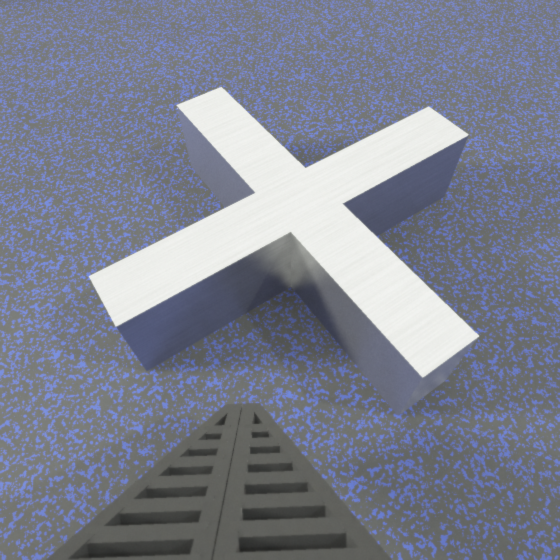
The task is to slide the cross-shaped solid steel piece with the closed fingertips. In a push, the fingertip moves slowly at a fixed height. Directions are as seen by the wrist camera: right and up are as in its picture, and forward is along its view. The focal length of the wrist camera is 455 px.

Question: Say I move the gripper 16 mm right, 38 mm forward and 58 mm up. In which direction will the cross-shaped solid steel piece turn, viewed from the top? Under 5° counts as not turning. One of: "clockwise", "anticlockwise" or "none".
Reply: none
